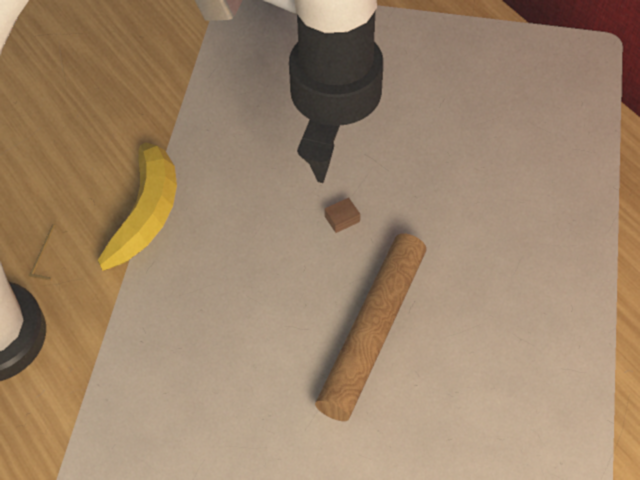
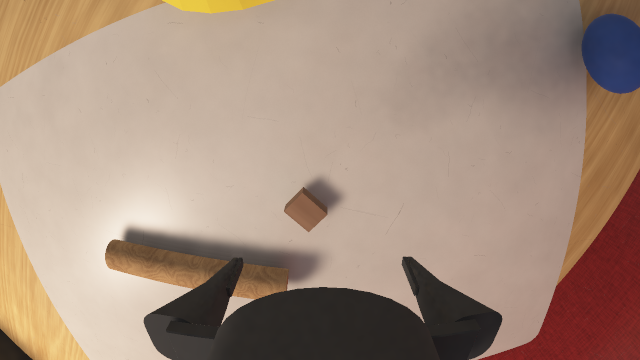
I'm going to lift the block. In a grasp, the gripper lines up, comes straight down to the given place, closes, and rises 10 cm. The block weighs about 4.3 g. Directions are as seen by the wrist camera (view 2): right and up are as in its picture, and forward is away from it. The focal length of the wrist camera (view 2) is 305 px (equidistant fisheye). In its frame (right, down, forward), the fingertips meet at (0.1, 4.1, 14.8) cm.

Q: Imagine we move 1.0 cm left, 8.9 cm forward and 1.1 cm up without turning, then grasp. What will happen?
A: It slips out as the fingers close.
